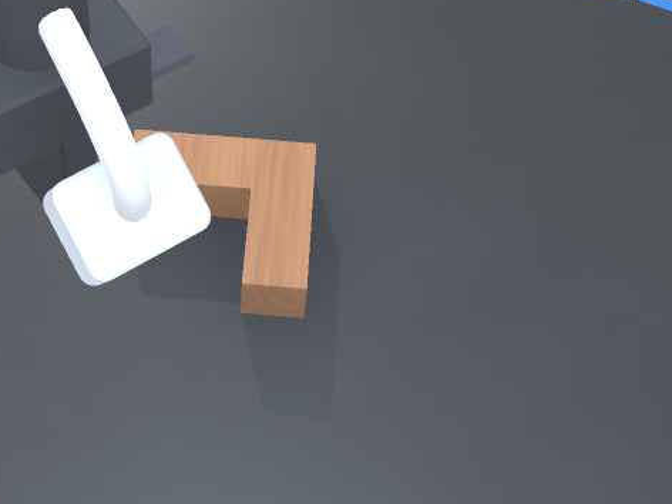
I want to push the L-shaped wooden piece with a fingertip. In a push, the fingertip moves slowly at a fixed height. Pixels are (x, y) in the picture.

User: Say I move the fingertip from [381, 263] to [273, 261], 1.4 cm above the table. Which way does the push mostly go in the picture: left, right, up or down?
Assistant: left

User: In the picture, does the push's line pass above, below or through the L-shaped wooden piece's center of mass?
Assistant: Below it

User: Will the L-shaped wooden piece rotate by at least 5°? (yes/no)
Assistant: yes
